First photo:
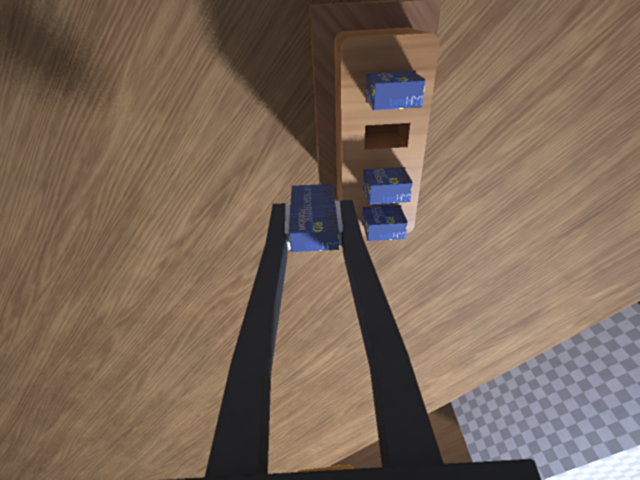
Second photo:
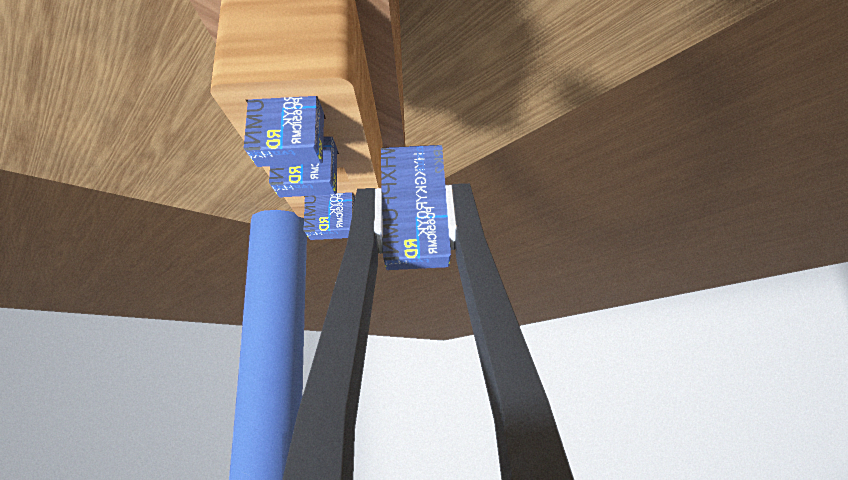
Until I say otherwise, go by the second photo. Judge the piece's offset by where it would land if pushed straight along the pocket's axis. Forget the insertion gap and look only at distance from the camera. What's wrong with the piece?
Too close to the camera.
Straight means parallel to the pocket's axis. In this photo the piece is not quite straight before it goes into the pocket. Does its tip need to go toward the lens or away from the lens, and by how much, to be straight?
Toward the lens, 2°
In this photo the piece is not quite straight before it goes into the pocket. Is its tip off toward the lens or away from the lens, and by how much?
Away from the lens, 2°
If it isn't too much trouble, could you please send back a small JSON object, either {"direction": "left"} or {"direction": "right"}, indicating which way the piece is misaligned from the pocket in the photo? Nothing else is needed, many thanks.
{"direction": "right"}
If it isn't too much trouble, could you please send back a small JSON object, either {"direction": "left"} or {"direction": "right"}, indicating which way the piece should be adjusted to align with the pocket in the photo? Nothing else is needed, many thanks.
{"direction": "left"}
